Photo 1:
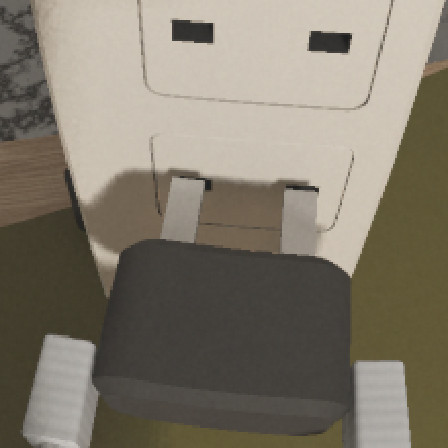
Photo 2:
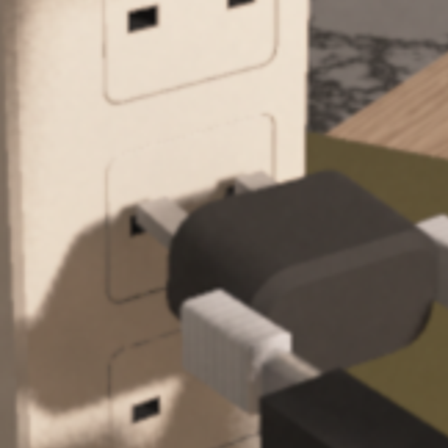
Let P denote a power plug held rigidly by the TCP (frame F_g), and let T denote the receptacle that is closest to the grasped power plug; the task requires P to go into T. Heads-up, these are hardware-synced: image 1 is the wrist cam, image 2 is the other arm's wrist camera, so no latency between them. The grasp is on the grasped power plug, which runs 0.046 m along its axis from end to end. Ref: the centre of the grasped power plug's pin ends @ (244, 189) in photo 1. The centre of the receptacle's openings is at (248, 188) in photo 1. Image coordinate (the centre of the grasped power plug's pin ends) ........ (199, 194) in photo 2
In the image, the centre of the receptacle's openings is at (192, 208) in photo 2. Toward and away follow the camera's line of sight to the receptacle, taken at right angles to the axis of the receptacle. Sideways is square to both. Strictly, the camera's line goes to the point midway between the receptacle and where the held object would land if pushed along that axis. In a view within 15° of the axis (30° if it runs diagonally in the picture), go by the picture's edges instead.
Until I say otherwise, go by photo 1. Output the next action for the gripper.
Tilt the power plug's rear end 4° toward the viewer, pivoting on its tip. Shift the power plug 0.9 mm to the right and 4.6 mm away from the viewer. Then guide it straight in.
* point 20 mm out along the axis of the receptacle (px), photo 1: (241, 273)
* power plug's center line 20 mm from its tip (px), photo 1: (233, 281)
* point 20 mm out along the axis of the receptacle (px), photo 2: (255, 250)
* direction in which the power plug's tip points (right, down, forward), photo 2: [-0.47, -0.34, 0.82]
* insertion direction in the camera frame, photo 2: [-0.49, -0.27, 0.83]
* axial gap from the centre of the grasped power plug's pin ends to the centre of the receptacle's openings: 3.4 mm
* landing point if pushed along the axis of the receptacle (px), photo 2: (188, 187)
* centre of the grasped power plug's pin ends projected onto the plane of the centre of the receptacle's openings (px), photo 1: (245, 175)

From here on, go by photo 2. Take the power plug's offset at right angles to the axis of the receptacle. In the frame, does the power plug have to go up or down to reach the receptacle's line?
It has to go down in the frame.
